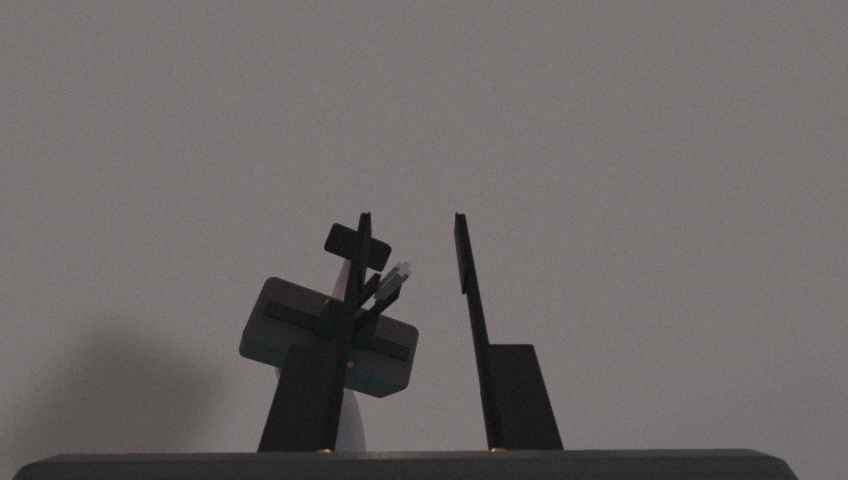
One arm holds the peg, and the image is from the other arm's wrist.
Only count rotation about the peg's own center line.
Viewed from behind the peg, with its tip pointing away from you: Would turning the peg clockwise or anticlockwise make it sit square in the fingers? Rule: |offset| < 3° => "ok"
clockwise
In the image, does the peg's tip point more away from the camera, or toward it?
toward
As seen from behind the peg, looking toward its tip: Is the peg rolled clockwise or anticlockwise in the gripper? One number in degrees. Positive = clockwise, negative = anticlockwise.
-19
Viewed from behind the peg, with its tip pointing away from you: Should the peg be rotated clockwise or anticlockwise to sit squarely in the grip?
clockwise
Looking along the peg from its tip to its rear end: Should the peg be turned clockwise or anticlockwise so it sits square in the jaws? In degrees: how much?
19° anticlockwise
